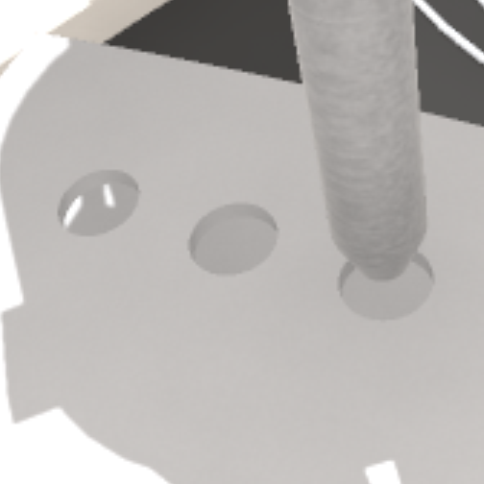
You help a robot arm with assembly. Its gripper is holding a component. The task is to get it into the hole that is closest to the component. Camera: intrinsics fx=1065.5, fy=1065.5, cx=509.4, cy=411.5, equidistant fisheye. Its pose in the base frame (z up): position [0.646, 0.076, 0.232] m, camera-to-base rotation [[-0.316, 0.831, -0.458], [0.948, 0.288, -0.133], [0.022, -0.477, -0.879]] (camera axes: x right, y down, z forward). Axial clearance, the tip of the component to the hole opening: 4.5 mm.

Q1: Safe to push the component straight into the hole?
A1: Yes. It's lined up and straight, so slide it straight in.
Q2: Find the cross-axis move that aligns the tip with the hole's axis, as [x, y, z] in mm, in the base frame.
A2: [0.0, 0.0, 0.0]
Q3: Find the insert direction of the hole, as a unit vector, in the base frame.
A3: [0.00, 0.00, -1.00]
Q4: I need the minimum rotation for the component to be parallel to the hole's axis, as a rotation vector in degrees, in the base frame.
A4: [0, 0, 0]
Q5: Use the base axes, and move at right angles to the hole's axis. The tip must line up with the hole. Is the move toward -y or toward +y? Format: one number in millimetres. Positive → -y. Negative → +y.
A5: 0.0
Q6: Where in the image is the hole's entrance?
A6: [385, 280]
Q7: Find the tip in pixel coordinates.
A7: [383, 260]
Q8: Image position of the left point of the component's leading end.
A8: [357, 263]
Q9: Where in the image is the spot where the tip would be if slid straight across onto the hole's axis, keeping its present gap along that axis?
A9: [383, 259]
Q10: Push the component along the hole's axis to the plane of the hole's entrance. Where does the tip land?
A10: [386, 280]
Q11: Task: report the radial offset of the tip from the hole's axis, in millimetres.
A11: 0.0 mm
